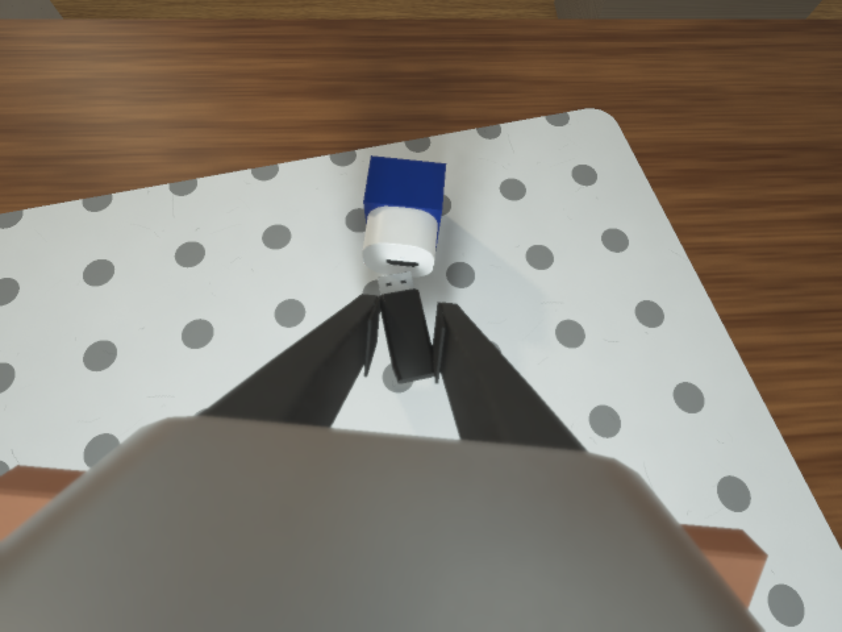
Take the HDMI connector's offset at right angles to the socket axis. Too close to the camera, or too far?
Too close.

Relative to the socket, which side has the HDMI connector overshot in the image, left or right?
Left

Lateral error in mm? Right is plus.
-3 mm

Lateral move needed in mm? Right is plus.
3 mm

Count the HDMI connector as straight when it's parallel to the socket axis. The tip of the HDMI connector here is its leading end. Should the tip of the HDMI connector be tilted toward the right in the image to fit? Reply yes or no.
yes
